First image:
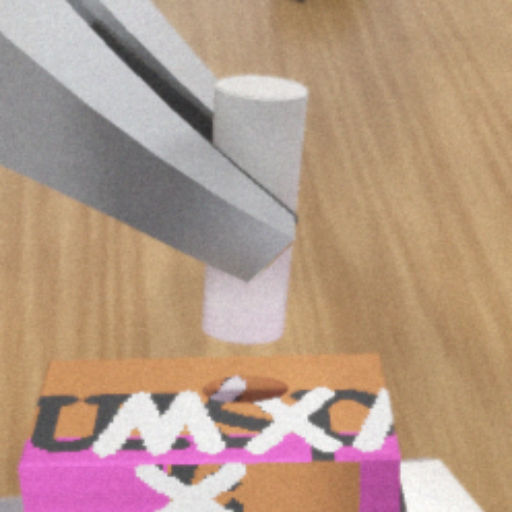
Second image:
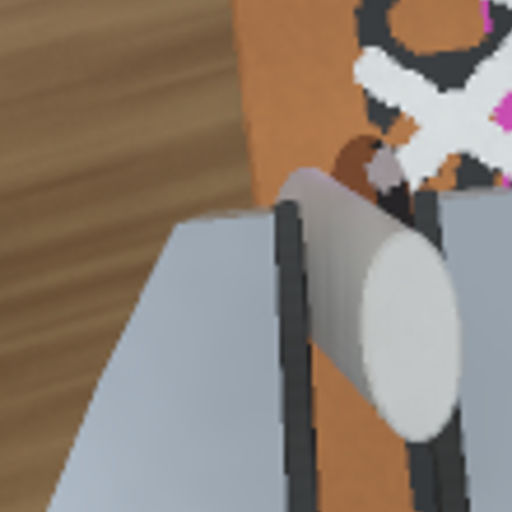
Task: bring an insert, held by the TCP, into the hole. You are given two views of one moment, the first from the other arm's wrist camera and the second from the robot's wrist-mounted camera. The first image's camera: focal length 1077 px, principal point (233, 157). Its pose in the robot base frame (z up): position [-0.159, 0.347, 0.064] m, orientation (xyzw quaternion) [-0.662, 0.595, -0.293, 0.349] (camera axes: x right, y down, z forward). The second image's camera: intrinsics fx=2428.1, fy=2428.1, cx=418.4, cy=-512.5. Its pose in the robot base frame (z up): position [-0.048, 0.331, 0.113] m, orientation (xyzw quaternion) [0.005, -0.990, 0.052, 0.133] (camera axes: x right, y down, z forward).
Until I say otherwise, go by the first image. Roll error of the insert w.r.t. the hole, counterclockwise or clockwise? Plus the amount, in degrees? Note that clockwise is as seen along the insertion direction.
Clockwise, 3°
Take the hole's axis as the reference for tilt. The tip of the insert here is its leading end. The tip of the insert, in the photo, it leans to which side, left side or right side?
left
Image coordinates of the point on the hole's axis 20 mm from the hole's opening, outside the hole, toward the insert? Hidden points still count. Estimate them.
(240, 216)
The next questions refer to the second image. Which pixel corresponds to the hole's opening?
(371, 216)
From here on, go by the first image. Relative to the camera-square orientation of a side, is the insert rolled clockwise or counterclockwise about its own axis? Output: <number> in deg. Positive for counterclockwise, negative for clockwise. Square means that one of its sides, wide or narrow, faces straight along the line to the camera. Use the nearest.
0
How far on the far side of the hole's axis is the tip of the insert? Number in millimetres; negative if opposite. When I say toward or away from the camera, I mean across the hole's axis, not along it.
3.4
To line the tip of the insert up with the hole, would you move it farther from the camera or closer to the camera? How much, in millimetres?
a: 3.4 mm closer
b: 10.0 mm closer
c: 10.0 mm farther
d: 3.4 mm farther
a
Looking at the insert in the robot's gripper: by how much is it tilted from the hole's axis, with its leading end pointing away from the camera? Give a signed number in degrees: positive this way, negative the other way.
9
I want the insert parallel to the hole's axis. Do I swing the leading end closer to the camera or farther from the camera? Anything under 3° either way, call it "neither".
Closer
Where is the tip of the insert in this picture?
(242, 331)
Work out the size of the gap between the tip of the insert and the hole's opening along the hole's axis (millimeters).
4.9 mm
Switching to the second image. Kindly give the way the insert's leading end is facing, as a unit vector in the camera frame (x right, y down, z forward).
[-0.19, 0.18, 0.97]
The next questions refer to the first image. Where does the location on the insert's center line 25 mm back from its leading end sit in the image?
(258, 127)
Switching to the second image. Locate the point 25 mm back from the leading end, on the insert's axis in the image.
(394, 320)
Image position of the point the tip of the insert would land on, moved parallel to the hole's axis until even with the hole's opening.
(311, 227)
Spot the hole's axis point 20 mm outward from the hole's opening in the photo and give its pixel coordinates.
(381, 310)
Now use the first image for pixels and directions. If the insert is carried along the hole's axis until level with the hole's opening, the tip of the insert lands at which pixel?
(243, 370)
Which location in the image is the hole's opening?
(245, 389)
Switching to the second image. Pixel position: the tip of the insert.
(310, 248)
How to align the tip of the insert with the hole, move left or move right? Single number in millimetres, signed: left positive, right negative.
-3.4
